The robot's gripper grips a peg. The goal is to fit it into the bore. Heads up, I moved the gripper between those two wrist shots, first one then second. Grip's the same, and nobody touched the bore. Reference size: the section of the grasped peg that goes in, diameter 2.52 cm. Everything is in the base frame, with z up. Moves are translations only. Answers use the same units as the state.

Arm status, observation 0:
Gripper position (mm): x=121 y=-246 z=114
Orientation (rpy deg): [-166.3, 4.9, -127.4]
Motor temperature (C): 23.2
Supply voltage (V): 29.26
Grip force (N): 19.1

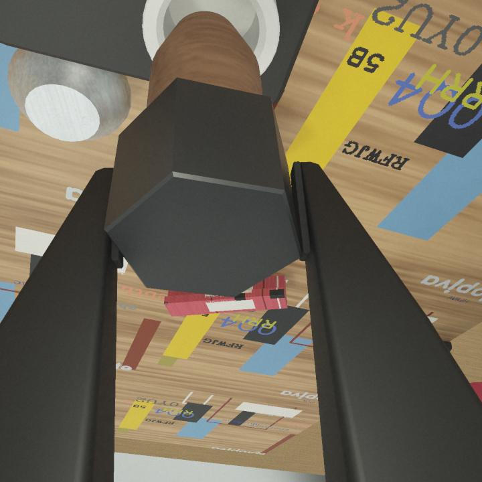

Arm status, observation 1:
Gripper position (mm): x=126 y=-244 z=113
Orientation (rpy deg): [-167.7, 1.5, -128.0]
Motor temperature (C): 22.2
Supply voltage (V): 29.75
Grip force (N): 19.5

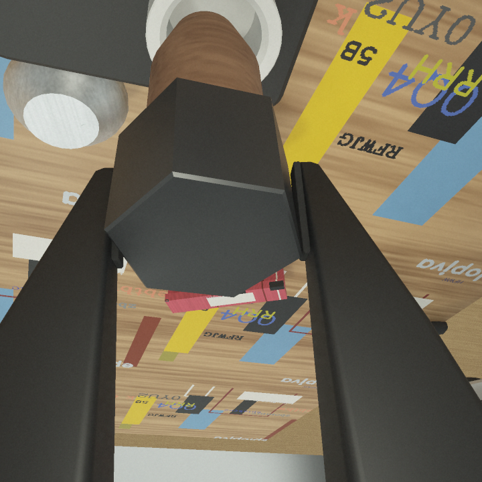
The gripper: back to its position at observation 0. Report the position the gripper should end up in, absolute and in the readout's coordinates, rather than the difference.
x=121 y=-246 z=114
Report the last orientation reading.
[-167.7, 1.5, -128.0]
